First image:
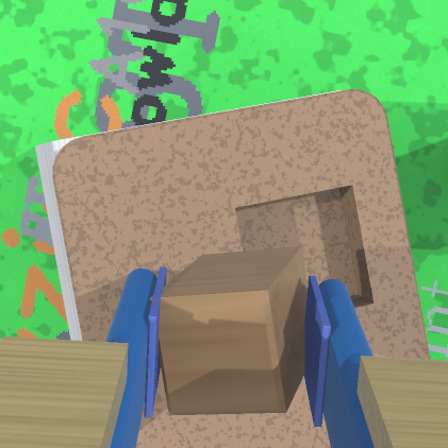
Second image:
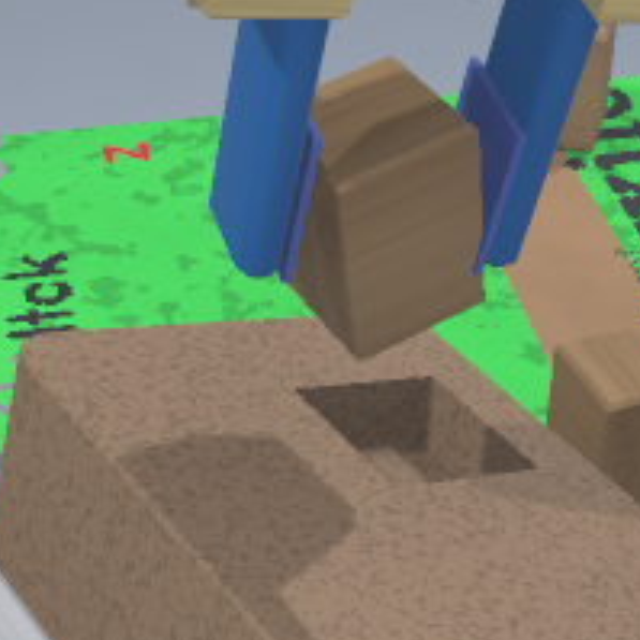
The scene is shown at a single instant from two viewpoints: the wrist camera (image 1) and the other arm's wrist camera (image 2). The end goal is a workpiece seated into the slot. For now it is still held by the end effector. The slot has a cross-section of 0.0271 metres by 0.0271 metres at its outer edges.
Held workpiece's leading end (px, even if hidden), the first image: (259, 299)
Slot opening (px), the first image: (305, 256)
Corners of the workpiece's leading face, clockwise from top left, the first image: (208, 257), (298, 250), (312, 342), (222, 346)
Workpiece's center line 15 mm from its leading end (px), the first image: (238, 326)
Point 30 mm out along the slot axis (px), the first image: (345, 277)
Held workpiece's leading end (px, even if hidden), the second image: (384, 296)
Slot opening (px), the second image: (416, 428)
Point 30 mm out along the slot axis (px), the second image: (475, 243)
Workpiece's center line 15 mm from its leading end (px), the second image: (375, 206)
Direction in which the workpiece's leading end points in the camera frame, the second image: [0.08, 0.62, 0.78]
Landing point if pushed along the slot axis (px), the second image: (340, 445)
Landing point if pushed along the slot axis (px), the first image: (239, 279)

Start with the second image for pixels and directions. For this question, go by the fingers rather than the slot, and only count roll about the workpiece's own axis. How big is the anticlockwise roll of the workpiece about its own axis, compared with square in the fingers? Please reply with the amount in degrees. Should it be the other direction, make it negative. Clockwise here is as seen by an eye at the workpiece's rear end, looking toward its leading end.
13

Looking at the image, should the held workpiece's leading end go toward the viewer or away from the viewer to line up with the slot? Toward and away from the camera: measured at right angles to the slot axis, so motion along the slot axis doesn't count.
Away

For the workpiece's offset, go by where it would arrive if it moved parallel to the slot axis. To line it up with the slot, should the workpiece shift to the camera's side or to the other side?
the other side

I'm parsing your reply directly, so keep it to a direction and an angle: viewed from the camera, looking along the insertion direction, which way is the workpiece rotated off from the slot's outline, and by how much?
clockwise 2°

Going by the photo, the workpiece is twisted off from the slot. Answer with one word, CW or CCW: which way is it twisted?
CW

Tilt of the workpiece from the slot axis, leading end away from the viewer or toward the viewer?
Away

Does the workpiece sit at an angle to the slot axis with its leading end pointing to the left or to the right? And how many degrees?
16° right

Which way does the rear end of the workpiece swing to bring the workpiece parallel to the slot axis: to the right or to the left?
Right

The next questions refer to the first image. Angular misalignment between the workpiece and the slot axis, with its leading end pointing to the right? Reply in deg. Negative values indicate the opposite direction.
25

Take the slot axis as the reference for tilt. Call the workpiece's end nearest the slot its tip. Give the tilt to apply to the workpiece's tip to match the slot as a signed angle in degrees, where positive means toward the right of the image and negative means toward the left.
-25°
